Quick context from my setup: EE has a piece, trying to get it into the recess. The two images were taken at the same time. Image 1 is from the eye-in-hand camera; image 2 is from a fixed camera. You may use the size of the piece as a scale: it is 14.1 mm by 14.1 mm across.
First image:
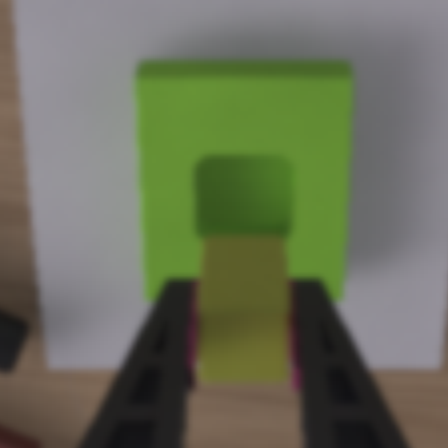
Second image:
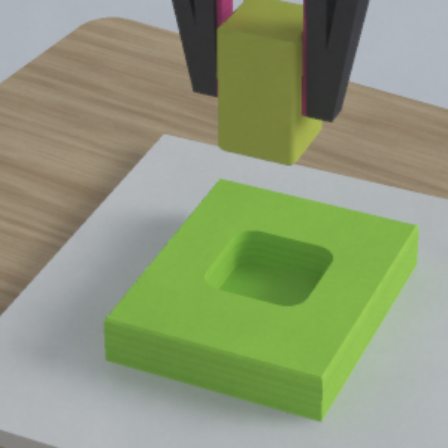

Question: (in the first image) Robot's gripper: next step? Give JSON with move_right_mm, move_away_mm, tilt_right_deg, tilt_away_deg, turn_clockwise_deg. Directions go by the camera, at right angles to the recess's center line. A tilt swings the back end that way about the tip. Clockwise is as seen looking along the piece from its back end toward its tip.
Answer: {"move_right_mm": 0.0, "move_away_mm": 0.0, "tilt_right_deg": 0, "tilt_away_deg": 0, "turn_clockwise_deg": 0}
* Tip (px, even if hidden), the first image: [243, 270]
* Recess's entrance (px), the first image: [243, 199]
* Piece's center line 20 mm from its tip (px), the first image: [243, 336]
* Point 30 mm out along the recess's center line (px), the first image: [243, 281]
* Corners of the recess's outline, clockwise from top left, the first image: [192, 154], [295, 154], [293, 243], [194, 243]
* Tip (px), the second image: [270, 139]
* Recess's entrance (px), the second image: [269, 267]
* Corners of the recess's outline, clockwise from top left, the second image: [241, 226], [339, 250], [299, 310], [197, 283]
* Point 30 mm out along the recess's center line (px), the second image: [270, 122]
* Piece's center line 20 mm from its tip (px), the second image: [271, 35]
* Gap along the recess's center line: 26.5 mm
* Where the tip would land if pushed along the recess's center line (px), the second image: [269, 267]
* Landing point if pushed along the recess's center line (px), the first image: [243, 200]
